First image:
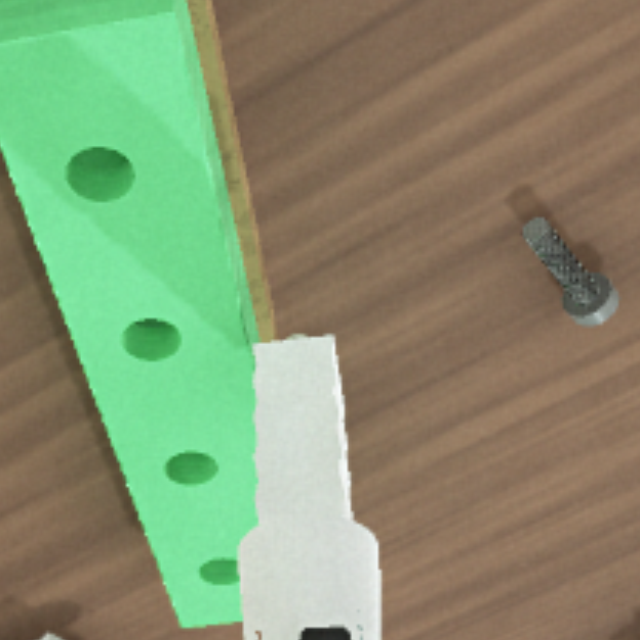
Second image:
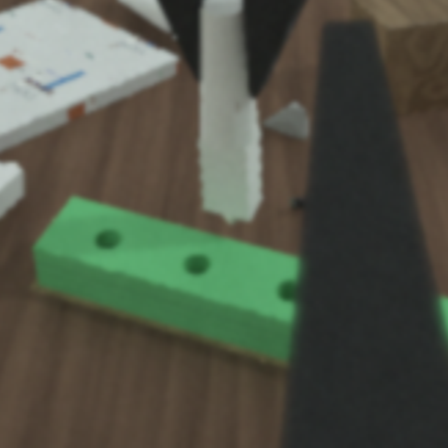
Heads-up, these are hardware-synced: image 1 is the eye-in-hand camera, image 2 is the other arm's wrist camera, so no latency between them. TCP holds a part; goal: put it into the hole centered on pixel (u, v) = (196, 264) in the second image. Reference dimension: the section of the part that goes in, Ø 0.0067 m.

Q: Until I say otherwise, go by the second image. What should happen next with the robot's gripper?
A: Tilt the part's tail end 2.3 degrees further from the camera, pivoting on its tip. Shift the part 10 mm to the left and 15 mm nearer to the camera. Then slide it straight in.
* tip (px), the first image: (298, 342)
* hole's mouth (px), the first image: (151, 340)
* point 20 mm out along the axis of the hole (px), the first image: (150, 462)
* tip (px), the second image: (233, 219)
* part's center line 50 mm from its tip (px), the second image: (227, 76)
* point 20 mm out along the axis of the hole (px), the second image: (193, 207)
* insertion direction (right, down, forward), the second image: [0.01, 0.87, 0.50]
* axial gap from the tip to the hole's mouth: 1 mm
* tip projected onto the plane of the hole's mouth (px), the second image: (233, 222)
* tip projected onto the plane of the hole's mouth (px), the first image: (297, 336)

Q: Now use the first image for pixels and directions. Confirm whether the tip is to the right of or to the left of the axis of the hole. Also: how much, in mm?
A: right, 19 mm

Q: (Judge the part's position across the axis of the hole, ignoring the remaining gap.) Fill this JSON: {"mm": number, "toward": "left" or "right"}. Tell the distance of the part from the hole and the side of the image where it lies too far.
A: {"mm": 19, "toward": "right"}
